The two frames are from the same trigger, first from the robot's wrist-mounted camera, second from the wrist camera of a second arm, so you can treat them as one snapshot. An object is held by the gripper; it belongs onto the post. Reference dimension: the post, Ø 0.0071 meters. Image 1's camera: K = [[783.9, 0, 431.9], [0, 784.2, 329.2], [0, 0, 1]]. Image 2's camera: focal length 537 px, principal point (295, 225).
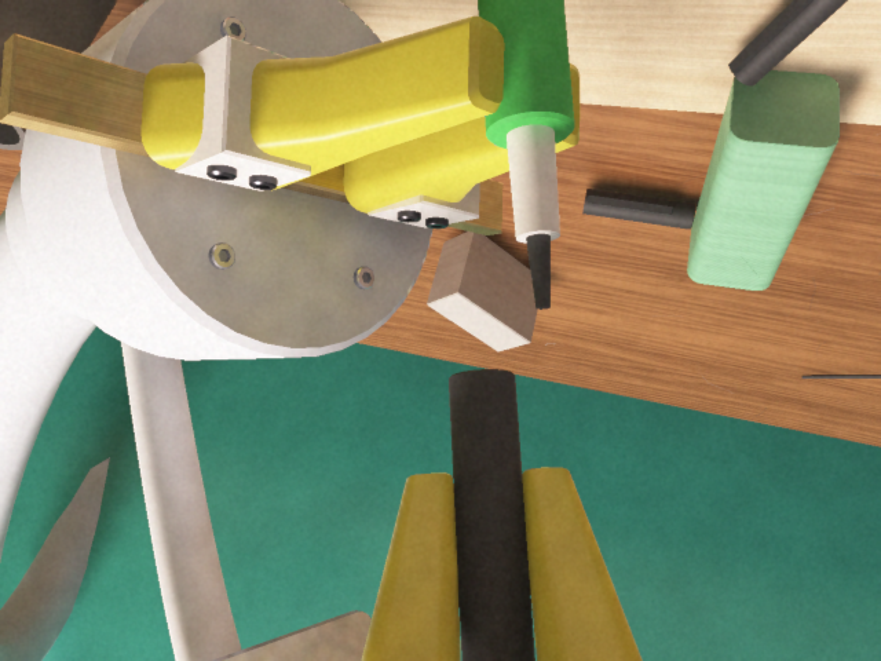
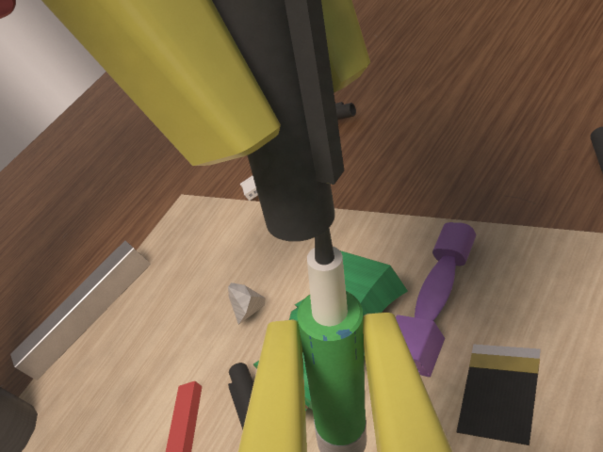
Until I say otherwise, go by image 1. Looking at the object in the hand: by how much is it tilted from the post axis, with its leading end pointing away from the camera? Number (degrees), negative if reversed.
+5

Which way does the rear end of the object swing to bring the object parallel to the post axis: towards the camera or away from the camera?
Away

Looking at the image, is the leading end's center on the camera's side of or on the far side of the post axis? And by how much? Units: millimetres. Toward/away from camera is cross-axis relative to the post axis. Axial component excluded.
Far side, 4.4 mm
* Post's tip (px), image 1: (543, 308)
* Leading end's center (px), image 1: (481, 375)
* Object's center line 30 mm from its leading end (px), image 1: (494, 588)
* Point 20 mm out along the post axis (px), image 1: (553, 449)
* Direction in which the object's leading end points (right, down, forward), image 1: [-0.04, -0.97, 0.26]
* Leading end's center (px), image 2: (300, 219)
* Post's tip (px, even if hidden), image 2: (320, 214)
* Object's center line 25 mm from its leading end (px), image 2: (264, 49)
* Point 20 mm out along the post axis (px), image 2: (310, 109)
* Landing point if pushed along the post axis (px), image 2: (306, 261)
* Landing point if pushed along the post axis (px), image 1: (478, 318)

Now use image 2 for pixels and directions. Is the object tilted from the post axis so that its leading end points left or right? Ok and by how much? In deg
Right, 4°

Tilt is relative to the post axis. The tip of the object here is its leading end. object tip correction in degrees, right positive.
-4
